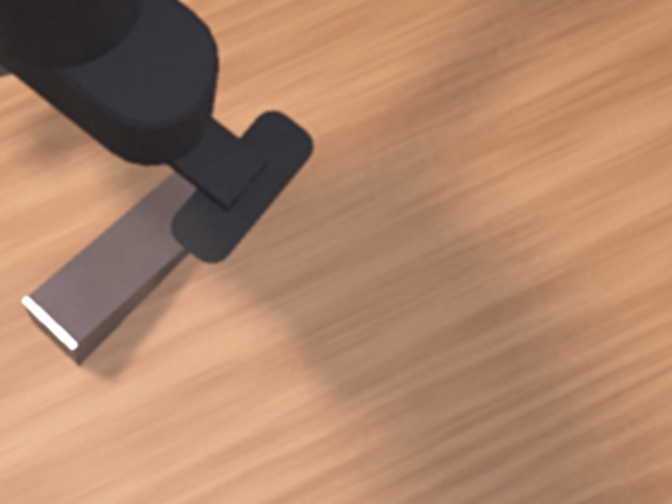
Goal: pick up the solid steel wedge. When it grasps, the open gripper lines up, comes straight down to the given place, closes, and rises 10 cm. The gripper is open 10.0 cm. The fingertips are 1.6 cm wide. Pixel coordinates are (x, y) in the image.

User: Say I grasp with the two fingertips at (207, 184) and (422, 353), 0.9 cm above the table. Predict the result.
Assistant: A finger hits the solid steel wedge on the way in.
